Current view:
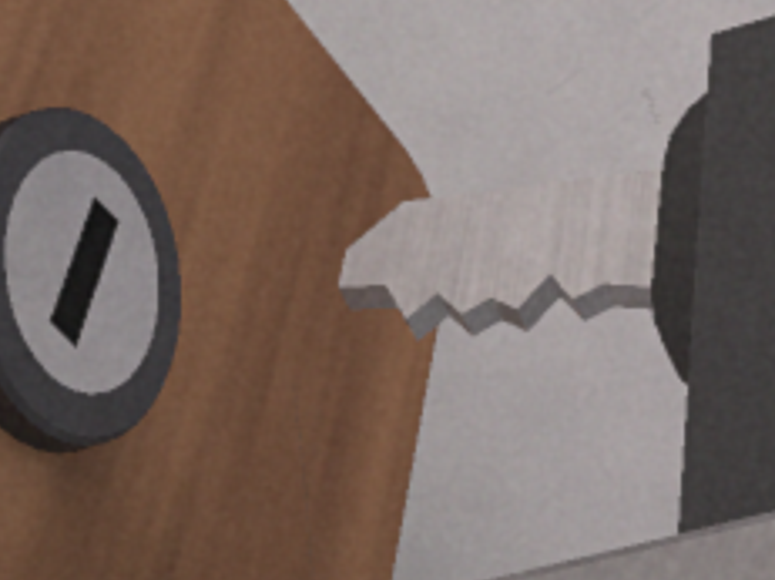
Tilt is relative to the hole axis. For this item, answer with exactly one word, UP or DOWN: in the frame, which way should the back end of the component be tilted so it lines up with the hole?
UP
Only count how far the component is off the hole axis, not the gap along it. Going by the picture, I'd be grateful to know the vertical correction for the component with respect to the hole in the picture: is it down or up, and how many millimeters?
Up, 4.8 mm
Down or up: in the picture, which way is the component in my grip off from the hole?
down
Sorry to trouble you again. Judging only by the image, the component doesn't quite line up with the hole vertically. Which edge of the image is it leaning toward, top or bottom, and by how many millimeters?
Bottom, 4.8 mm
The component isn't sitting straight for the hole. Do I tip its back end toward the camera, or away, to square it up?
Toward
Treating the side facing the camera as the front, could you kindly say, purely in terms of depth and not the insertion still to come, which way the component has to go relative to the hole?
Toward the back
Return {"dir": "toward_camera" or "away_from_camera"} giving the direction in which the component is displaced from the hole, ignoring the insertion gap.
{"dir": "toward_camera"}
